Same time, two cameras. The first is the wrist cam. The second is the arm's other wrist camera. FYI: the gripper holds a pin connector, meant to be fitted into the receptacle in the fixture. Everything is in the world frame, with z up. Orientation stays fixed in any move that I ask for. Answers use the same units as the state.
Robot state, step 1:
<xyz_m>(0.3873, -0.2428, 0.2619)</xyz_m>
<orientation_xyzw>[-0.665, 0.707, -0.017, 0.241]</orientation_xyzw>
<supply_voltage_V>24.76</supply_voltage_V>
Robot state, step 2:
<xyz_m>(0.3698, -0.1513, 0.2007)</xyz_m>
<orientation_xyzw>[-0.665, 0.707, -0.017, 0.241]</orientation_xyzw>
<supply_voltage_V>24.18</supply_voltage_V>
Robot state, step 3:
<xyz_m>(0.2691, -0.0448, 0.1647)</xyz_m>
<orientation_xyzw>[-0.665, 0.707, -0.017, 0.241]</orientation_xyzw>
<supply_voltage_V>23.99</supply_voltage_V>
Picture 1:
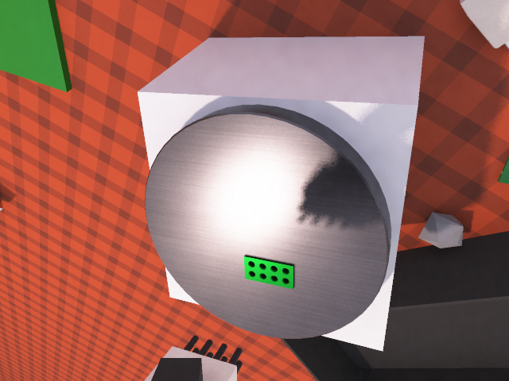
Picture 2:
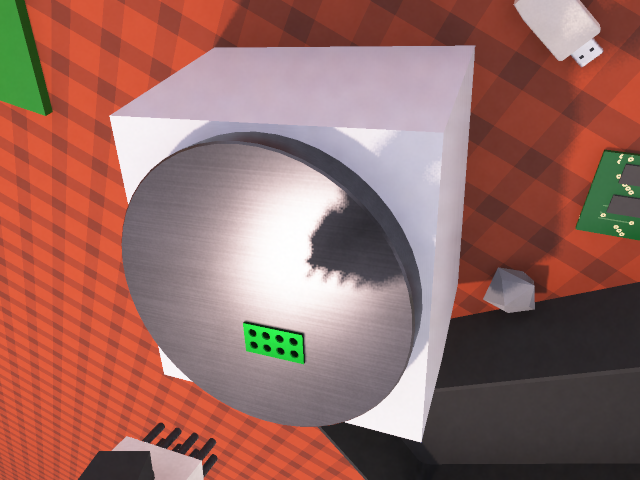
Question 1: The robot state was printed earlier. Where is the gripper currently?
(0.2691, -0.0448, 0.1647)
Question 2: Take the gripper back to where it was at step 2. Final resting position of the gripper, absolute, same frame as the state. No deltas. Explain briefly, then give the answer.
Now at (0.2691, -0.0448, 0.1647)
Move by (0.1007, -0.1065, 0.0360)
x: 0.2691 + 0.1007 = 0.3698
y: -0.0448 - 0.1065 = -0.1513
z: 0.1647 + 0.0360 = 0.2007
Answer: (0.3698, -0.1513, 0.2007)
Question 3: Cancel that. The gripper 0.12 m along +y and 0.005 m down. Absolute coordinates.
(0.2691, 0.0752, 0.1597)
